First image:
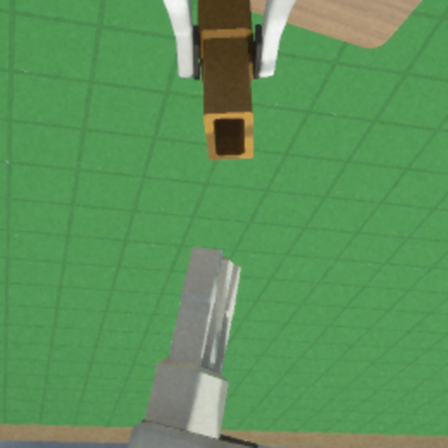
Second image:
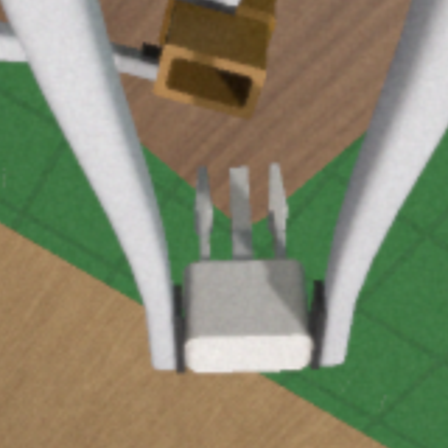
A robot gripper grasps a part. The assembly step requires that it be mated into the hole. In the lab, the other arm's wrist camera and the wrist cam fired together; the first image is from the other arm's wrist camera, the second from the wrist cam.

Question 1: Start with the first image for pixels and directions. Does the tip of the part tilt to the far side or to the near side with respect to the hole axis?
near side

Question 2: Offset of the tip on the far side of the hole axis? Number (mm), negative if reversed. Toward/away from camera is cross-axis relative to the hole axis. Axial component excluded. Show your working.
The first image: tip at [217, 257], hole at [229, 137]
The second image: tip at [238, 178], hole at [209, 82]
Let g be the gap along the axis, d the offset away from the first image's camera, and s the offset to the right in the first image
s ≈ -3.7 mm
In the first image it looks 26.2 mm out along the axis: 0.85 g + 0.53 d + 0.01 s = 26.2
In the second image it looks 7.7 mm across the axis (right is positive): 0.99 d + 0.15 s = 7.7
Solving: g = 25.7 mm, d = 8.3 mm
Answer: 8.3

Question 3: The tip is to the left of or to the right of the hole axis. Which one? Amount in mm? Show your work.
Tip at [217, 257], hole at [229, 137]
Gap along the axis ≈ 25.7 mm
Pushed straight in, it lands at [215, 155]
Its miss has a component of 15.0 px left
Scale that way ≈ 4.07 px/mm
Offset = 15.0 / 4.07 = 3.7 mm
Answer: left, 3.7 mm

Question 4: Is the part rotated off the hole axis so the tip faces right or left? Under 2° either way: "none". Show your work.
Tip at [217, 257]
30 mm back along its center line: [186, 414]
If it were straight, that would be at [221, 415]
The difference has a component of 35.8 px left
At about 5.19 px/mm, that's 35.8 / 5.19 = 6.9 mm
Its rear end leans asin(6.9 / 30) = 13° that way, so its tip points right
Answer: right

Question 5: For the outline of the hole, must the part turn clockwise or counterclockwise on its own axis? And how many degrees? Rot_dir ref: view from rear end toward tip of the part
clockwise, 15°
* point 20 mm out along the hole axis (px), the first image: [232, 216]
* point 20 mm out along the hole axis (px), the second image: [201, 133]
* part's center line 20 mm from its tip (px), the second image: [243, 265]
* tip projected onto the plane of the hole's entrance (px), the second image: [243, 110]
